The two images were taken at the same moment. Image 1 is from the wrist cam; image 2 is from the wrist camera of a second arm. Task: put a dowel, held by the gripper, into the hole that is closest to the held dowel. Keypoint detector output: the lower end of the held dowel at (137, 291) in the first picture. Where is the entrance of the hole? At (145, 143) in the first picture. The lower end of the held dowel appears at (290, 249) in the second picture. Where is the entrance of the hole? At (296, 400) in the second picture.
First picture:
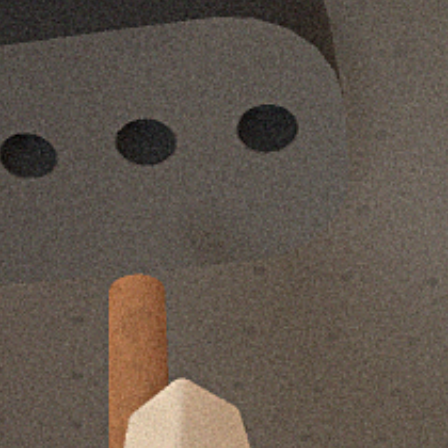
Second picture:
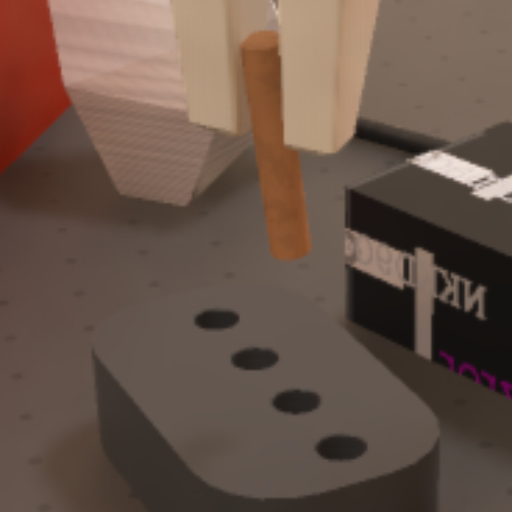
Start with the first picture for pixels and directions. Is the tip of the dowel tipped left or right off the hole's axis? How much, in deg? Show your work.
Tip at (137, 291)
10 mm back along its center line: (138, 381)
If it were straight, that would be at (131, 373)
The difference has a component of 7.4 px right
At about 11.42 px/mm, that's 7.4 / 11.42 = 0.6 mm
Its back end leans asin(0.6 / 10) = 3° that way, so its tip points left
=> 3° left
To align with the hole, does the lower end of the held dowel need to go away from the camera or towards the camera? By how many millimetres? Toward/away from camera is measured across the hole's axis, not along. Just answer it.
0.1 mm towards
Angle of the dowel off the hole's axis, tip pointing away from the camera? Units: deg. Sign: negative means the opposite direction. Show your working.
If it were straight, the dowel would be seen about 46° from end-on
It's seen about 52° from end-on
Its back end leans 52 - 46 = 6° away from the camera, so its tip points towards the camera
=> -6
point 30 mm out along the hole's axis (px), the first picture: (132, 352)
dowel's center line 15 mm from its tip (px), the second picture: (276, 145)
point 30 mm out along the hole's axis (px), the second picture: (289, 194)
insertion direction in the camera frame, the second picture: [0.02, 0.86, 0.52]
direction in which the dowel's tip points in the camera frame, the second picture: [0.12, 0.80, 0.59]
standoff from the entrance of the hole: 22.4 mm
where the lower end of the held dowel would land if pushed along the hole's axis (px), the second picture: (295, 401)
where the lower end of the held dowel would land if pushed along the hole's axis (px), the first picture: (146, 144)
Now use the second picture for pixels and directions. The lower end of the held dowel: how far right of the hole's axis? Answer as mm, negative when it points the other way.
0.0
